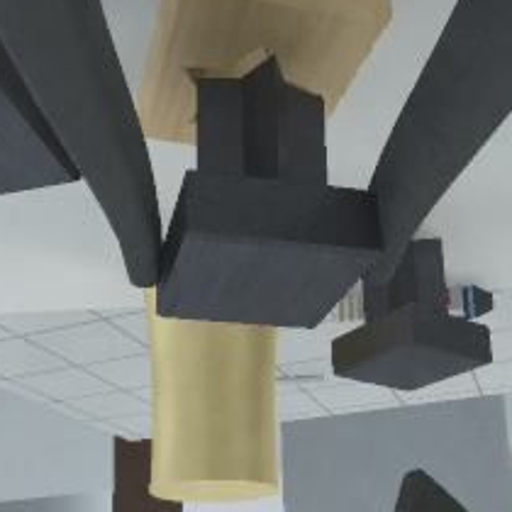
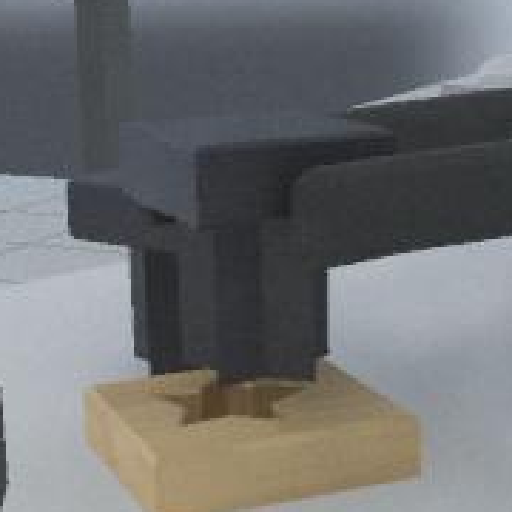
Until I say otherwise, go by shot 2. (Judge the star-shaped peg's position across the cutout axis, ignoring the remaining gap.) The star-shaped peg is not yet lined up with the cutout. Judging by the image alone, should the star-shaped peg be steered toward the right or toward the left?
Toward the left

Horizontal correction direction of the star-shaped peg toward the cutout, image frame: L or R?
L

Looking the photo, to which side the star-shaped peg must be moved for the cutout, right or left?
Left

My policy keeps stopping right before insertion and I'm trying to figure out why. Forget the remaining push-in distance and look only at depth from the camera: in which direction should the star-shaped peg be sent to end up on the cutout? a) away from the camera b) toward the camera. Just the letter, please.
b

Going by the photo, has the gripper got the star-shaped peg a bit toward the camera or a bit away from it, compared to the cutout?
A bit away from the camera, 1.2 mm.
